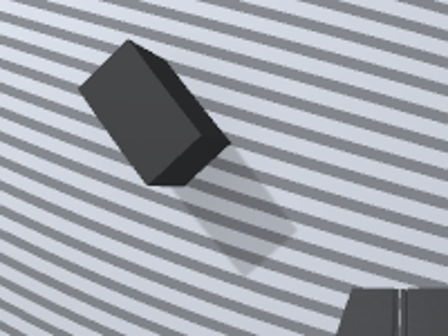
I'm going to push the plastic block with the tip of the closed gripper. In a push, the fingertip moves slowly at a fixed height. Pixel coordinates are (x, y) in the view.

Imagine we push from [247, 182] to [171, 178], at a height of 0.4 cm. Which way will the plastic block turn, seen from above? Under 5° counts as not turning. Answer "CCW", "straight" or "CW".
CW

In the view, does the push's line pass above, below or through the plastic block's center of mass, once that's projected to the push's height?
Below it

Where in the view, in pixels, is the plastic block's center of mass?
[156, 116]

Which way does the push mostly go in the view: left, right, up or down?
left
